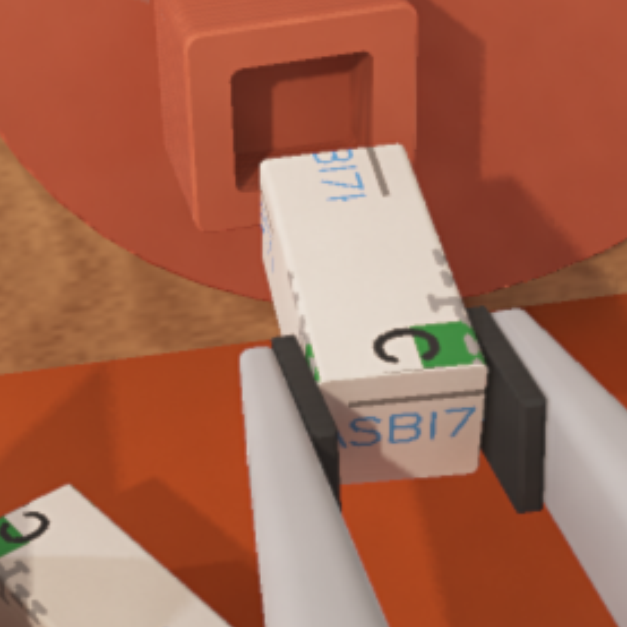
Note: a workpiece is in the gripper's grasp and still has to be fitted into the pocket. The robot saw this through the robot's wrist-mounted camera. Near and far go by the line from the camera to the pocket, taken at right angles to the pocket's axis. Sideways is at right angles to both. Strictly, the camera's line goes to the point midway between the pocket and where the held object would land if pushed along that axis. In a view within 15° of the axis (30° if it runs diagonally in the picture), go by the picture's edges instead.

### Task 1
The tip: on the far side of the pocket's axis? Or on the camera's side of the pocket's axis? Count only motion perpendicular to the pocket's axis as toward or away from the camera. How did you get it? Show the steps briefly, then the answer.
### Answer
Tip at x=331, y=204, pocket at x=303, y=123
Gap along the axis ≈ 11.0 mm
Pushed straight in, it lands at x=305, y=158
Its miss has a component of 31.7 px away from the camera
Scale that way ≈ 7.72 px/mm
Offset = 31.7 / 7.72 = 4.1 mm
Answer: Far side
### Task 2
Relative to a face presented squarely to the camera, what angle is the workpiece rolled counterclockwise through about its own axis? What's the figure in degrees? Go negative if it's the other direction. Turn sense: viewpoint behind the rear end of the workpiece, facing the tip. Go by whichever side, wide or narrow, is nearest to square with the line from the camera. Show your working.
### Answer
Across its tip, its midline runs from x=261, y=212 to x=402, y=196
Square to the camera, that would run from x=263, y=223 to x=400, y=185
So it's rolled about 13° clockwise
Answer: -13
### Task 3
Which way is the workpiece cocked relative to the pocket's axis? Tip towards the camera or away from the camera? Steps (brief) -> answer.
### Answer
If it were straight, the workpiece would be seen about 33° from end-on
It's seen about 42° from end-on
Its rear end leans 42 - 33 = 9° away from the camera, so its tip points towards the camera
Answer: Towards
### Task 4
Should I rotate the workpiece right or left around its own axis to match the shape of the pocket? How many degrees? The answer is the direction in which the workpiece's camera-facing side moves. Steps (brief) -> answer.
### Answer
Across its tip, its midline runs from x=261, y=212 to x=402, y=196
Matched to the pocket, that would run from x=261, y=211 to x=402, y=197
So it's rolled about 1° left
Answer: Right, 1°
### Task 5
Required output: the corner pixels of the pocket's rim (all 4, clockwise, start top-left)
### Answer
x=229, y=70, x=373, y=49, x=374, y=175, x=235, y=194
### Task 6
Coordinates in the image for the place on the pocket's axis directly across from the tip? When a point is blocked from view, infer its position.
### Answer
x=329, y=168
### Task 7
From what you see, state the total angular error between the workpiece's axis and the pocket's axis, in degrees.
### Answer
12°
